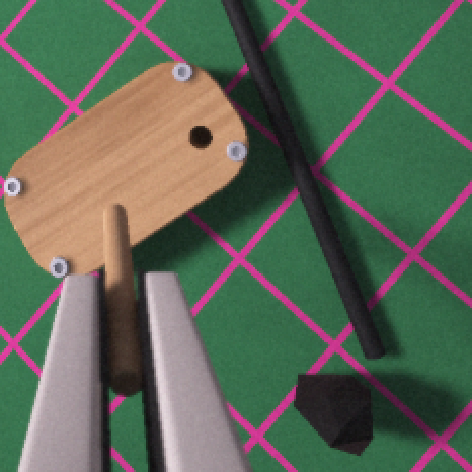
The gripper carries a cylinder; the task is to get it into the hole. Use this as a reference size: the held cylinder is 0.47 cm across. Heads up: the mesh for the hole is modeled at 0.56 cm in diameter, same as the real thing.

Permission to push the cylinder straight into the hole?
No. Swing the cylinder's tail end 12° left and 20° up in the image, pivoting on its tip. Move the cylinder 15.6 mm right and 13.5 mm up in the image. Then guide it straight in.
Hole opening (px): (200, 137)
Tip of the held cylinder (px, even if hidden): (115, 213)
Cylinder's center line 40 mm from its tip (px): (126, 370)
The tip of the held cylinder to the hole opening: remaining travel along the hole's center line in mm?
Unclear when looking along the axis: probably 19 to 35 mm. A look from the side would help.
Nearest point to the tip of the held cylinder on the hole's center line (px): (193, 144)
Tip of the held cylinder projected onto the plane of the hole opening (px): (136, 192)
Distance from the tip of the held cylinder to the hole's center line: 20.6 mm
